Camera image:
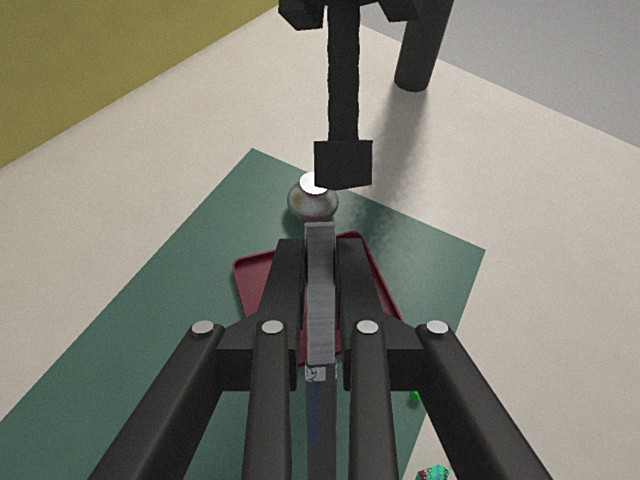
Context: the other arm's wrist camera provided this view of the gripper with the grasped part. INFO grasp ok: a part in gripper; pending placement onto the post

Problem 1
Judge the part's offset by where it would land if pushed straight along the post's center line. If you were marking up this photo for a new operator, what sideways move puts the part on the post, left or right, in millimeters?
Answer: Left, 7.0 mm

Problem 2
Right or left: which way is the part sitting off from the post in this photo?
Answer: right

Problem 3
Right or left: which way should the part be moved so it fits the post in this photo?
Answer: left

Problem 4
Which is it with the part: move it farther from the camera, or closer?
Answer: Move it closer to the camera, 4.2 mm.

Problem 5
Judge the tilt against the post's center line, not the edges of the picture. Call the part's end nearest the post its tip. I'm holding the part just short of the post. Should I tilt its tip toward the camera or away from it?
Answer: Away from the camera.

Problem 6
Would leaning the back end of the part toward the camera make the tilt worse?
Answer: No

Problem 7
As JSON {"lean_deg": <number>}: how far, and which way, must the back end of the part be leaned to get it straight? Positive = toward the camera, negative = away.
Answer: {"lean_deg": 5.8}
